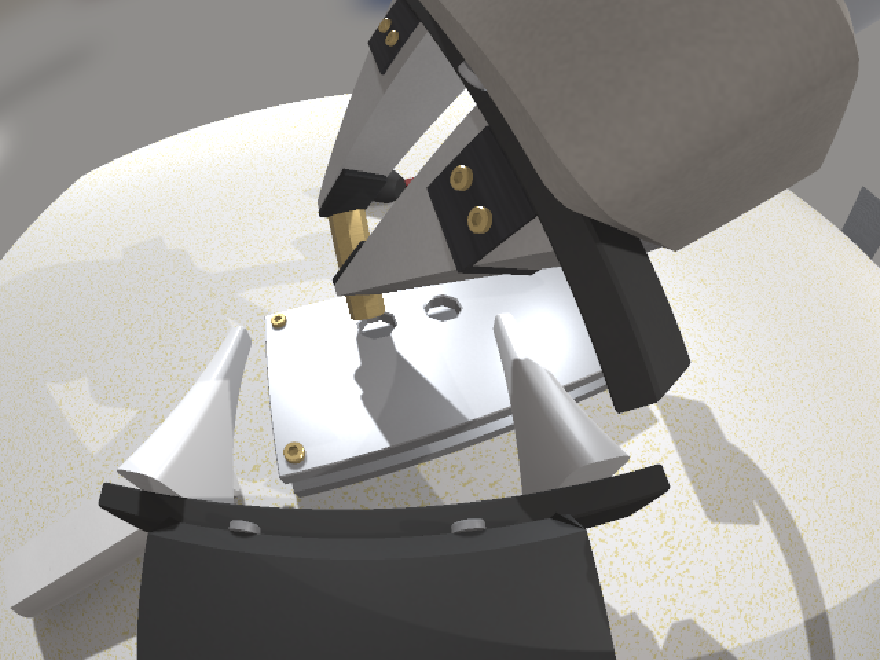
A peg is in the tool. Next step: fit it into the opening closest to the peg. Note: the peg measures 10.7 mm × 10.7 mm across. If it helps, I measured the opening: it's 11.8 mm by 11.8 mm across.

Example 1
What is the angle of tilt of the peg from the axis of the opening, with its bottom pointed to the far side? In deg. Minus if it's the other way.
-31
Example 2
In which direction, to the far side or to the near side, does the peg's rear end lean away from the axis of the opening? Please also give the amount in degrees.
31 degrees to the far side
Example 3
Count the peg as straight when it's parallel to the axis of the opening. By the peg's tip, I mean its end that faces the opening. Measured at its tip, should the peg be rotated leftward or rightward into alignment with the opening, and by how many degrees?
Leftward, 5°
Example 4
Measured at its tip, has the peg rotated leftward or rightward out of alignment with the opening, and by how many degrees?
Rightward, 5°
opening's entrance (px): [376, 323]
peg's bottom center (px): [368, 315]
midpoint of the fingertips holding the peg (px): [345, 247]
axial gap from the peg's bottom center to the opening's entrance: 4.6 mm
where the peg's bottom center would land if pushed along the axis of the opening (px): [369, 325]
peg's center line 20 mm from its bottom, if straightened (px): [361, 263]
